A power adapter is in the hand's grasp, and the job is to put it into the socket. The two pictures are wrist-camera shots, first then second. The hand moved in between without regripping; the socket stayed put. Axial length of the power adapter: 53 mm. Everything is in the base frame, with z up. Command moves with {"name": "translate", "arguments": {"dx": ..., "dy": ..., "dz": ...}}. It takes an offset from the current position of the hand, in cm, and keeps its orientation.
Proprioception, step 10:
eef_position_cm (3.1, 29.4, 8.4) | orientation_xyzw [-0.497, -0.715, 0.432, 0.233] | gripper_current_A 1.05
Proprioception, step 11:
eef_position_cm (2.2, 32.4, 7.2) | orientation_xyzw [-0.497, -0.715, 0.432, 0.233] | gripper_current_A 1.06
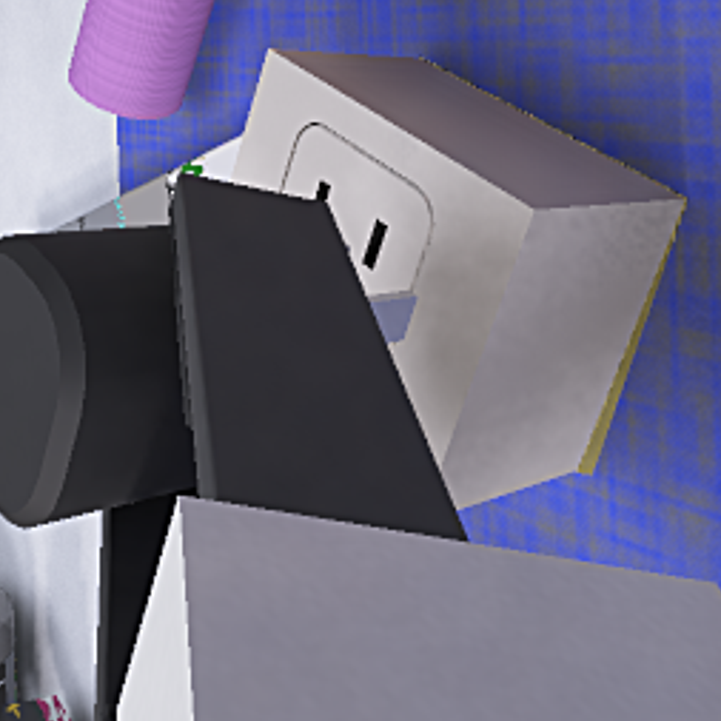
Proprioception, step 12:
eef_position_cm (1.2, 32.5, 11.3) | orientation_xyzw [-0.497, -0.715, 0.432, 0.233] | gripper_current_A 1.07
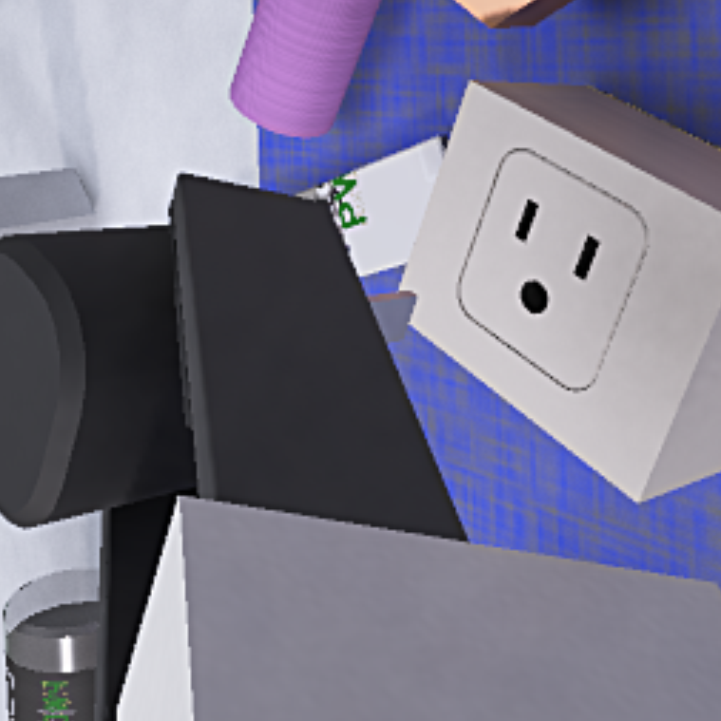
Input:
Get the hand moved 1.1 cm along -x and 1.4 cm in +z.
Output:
{"name": "translate", "arguments": {"dx": -1.1, "dy": 0.0, "dz": 1.4}}
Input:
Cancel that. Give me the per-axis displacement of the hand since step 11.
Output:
(-1.0, 0.1, 4.1)
